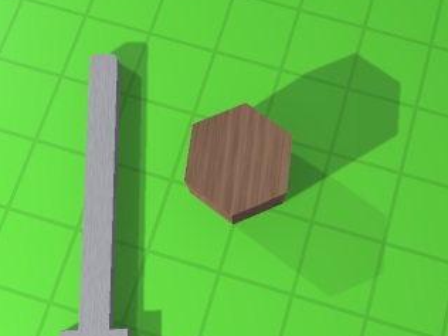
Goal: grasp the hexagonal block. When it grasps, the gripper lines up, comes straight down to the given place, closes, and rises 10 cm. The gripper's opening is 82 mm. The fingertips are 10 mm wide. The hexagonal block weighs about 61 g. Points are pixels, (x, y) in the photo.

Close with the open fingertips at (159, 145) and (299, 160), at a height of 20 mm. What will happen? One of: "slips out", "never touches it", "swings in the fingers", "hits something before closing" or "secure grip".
secure grip
